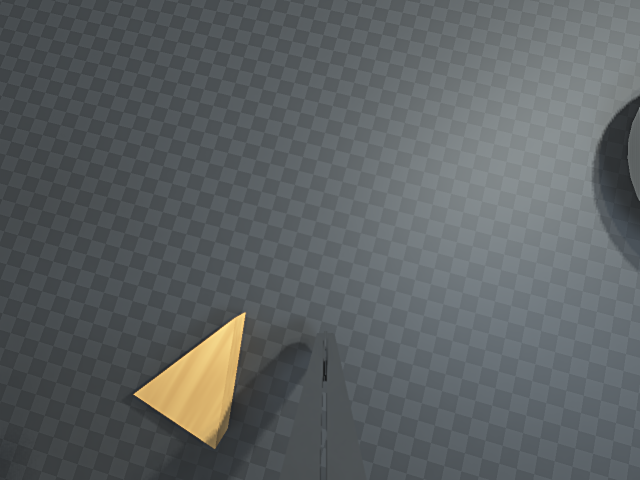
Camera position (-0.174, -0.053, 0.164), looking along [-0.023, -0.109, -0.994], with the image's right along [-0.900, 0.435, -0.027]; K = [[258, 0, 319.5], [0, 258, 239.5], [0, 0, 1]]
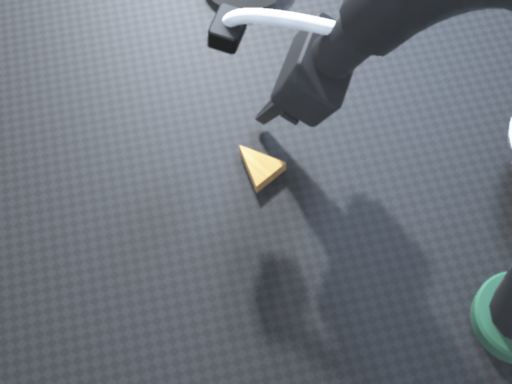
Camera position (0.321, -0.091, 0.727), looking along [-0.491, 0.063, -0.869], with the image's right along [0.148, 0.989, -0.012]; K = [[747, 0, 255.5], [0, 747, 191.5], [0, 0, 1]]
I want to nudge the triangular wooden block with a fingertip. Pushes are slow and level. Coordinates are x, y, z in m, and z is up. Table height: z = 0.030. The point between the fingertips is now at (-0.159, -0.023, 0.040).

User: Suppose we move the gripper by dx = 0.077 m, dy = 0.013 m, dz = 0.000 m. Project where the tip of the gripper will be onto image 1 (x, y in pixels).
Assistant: (183, 444)

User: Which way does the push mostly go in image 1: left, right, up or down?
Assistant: left

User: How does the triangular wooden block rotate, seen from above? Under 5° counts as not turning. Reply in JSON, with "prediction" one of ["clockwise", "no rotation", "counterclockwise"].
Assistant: {"prediction": "clockwise"}

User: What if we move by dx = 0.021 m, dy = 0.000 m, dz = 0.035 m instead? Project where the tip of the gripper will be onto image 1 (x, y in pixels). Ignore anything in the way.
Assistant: (266, 400)
